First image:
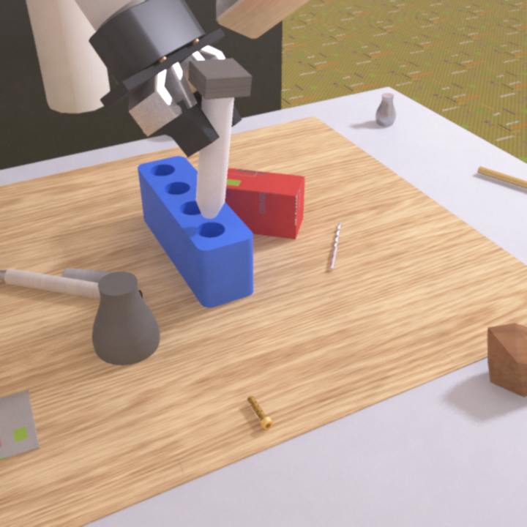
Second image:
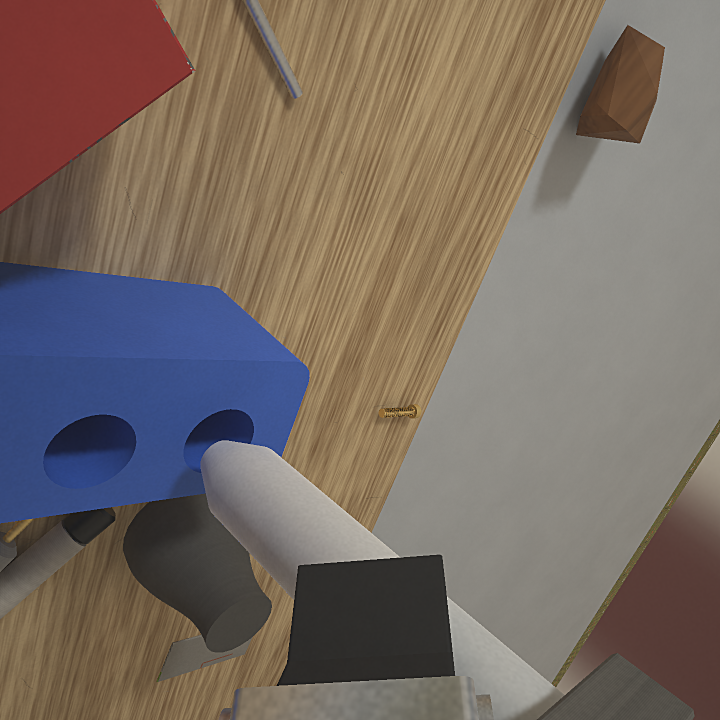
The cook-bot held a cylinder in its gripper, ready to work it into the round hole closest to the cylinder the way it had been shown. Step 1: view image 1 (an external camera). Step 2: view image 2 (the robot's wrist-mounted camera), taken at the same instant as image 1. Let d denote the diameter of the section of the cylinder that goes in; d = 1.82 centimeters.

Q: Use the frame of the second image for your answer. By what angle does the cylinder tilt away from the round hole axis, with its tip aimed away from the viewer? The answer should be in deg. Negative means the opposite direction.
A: 1.8
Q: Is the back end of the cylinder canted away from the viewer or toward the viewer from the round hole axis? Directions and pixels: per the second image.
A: Toward
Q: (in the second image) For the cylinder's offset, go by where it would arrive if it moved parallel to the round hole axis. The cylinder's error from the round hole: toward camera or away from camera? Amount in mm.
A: Toward camera, 4.5 mm.
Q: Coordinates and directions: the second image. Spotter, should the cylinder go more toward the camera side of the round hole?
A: No
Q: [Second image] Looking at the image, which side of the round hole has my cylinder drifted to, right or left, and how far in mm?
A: Left, 2.6 mm
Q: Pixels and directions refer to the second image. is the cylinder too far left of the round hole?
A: yes
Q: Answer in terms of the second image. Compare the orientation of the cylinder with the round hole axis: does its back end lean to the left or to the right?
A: Right
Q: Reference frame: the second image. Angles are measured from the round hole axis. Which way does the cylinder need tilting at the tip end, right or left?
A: Right
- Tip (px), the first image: (209, 214)
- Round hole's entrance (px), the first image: (210, 229)
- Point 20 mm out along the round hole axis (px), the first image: (209, 202)
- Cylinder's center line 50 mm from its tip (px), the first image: (214, 144)
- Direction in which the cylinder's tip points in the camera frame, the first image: [-0.10, 0.80, 0.59]
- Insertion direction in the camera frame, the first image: [0.01, 0.81, 0.58]
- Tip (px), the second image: (218, 458)
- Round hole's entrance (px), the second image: (219, 441)
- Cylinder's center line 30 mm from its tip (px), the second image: (299, 534)
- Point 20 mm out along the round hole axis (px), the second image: (261, 493)
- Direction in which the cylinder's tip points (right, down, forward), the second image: [-0.67, -0.39, 0.63]
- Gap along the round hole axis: 8.2 mm
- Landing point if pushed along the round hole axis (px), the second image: (202, 438)
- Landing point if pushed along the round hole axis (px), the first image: (209, 225)
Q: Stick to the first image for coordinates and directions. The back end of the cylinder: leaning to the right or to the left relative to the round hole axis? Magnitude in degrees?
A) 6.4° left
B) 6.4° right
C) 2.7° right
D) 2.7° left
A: B
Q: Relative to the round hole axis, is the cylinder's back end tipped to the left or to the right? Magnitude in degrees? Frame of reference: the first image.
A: Right, 6.4°
